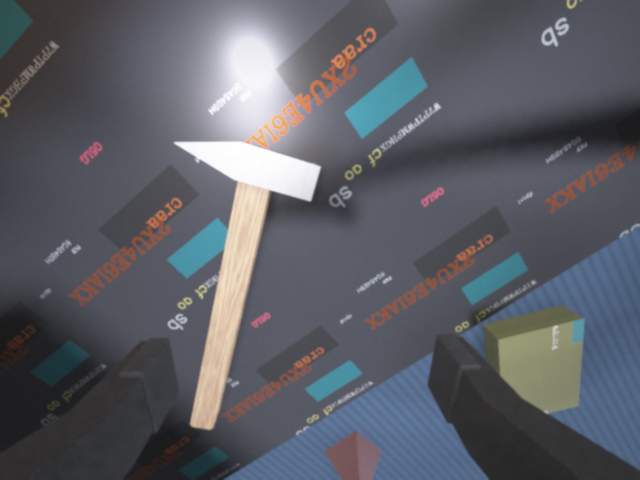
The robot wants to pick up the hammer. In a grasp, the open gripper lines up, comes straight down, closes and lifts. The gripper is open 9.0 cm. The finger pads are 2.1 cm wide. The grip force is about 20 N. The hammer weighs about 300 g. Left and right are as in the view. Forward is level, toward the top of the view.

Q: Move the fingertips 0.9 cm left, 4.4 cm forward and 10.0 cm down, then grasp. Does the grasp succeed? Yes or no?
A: Yes

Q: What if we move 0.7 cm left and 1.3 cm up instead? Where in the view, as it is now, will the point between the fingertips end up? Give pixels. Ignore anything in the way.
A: (284, 397)

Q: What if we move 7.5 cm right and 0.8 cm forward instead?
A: (517, 336)
